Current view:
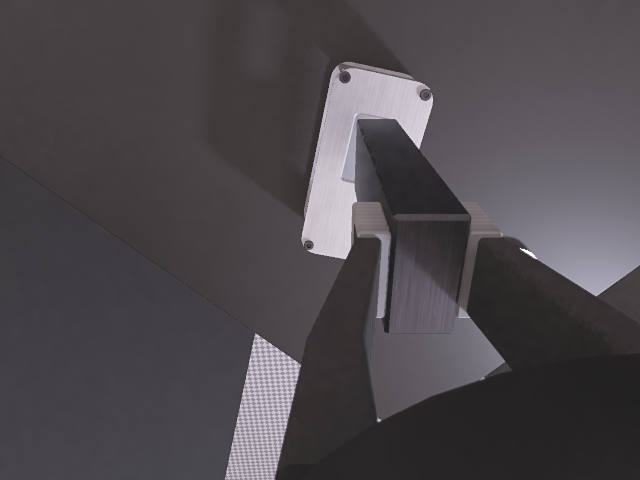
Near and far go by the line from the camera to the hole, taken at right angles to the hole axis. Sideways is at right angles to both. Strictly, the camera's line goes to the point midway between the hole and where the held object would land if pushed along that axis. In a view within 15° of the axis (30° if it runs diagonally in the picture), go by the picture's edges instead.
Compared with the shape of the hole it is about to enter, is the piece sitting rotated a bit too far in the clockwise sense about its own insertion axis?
No
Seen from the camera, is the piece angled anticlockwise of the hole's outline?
Yes
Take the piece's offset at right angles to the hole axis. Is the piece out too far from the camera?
No
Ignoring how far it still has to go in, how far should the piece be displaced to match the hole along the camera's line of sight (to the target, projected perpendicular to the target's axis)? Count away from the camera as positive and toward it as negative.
+4 mm
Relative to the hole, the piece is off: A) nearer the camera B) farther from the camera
A
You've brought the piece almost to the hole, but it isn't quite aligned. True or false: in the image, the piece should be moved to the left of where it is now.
True
